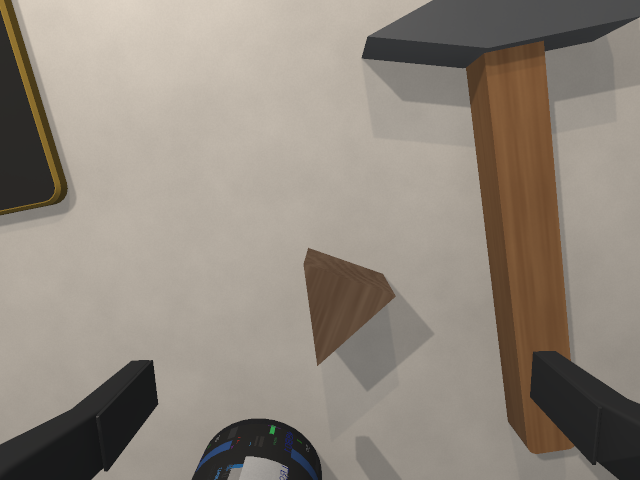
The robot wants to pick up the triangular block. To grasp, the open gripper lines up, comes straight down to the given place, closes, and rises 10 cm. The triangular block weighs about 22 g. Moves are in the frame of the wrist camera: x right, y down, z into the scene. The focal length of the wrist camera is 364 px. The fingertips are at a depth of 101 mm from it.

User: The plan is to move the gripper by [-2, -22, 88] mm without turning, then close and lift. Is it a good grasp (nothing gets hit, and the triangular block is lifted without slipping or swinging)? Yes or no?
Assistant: Yes

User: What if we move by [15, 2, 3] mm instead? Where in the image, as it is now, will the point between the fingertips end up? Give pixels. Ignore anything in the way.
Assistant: [392, 380]

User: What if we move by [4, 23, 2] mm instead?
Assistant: [354, 456]

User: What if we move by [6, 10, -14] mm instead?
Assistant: [367, 440]

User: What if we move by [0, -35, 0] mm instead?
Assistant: [340, 252]
